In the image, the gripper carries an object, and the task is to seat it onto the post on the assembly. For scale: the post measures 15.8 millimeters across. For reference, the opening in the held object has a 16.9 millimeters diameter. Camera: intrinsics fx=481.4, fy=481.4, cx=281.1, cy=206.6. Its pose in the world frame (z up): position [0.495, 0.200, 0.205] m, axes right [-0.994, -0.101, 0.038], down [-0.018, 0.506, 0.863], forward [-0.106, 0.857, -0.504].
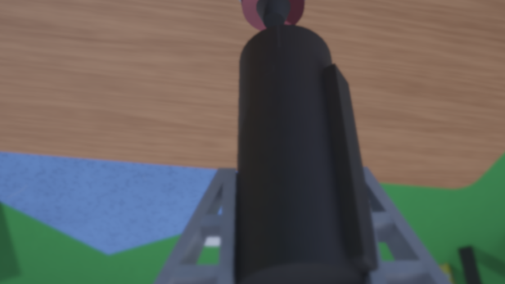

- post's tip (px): (274, 21)
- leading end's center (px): (285, 64)
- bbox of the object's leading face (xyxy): [239, 23, 331, 98]
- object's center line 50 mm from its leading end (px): (298, 271)
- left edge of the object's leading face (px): (239, 66)
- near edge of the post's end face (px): (273, 12)
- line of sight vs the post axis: 39°
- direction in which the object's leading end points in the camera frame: [-0.04, -0.82, 0.57]
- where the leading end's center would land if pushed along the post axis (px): (283, 30)
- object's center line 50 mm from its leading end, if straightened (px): (298, 282)
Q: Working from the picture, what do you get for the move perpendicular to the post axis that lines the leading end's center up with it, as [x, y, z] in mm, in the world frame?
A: [2.3, -2.2, 0.0]
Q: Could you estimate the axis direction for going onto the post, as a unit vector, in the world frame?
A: [0.00, 0.00, -1.00]
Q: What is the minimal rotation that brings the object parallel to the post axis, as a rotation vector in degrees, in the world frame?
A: [-5, -1, 0]
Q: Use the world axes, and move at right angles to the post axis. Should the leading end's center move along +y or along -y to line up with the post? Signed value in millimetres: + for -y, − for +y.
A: 2.2
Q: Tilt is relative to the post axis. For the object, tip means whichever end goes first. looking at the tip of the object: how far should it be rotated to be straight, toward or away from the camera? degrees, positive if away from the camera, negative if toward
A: -5°
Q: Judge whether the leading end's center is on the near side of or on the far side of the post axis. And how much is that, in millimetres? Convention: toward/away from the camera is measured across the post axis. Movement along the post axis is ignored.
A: far side, 2.5 mm
